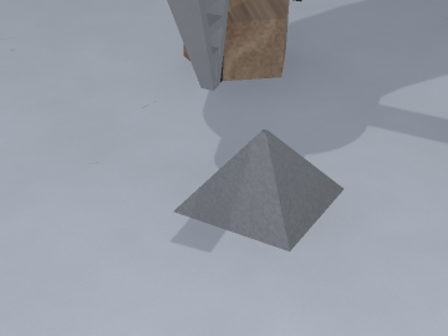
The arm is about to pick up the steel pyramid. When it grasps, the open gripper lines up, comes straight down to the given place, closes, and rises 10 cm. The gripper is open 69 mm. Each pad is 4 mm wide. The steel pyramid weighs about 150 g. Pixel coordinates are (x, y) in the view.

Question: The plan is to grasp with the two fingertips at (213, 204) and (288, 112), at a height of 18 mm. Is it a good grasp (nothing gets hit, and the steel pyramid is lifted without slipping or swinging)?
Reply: No.
